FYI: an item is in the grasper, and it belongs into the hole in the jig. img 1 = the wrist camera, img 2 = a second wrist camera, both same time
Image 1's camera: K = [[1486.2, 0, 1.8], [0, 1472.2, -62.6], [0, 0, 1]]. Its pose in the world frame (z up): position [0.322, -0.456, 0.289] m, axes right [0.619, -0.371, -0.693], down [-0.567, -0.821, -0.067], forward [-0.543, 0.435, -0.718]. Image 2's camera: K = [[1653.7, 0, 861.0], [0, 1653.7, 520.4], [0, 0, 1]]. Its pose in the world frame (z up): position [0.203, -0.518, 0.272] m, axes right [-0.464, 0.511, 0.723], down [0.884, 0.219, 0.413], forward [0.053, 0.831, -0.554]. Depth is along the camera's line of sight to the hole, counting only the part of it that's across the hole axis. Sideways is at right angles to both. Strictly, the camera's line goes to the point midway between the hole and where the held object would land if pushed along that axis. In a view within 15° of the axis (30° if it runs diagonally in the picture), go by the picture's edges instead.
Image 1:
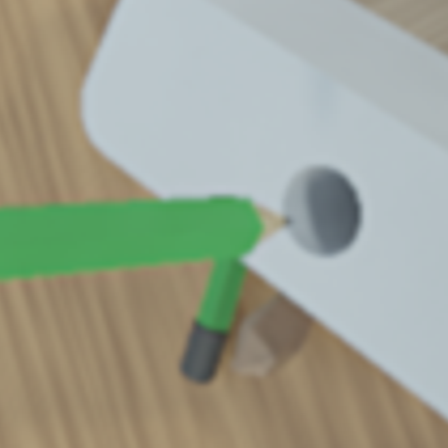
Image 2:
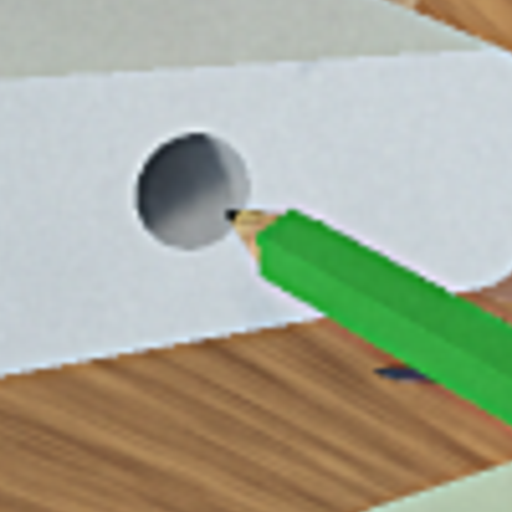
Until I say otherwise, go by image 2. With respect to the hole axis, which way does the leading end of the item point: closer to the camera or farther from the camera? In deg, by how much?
Closer, 2 deg

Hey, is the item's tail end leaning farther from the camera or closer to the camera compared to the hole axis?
Farther

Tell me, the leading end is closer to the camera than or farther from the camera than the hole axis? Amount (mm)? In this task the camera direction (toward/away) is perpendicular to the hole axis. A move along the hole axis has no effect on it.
Closer, 0.9 mm
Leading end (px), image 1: (288, 221)
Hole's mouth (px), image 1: (321, 210)
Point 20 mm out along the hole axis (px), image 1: (238, 220)
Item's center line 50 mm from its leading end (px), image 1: (28, 240)
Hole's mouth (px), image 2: (194, 192)
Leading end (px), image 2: (229, 214)
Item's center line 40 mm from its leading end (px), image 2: (468, 349)
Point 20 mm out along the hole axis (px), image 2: (292, 252)
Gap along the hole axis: 8.8 mm
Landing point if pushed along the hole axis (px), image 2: (187, 188)
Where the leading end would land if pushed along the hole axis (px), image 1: (324, 216)
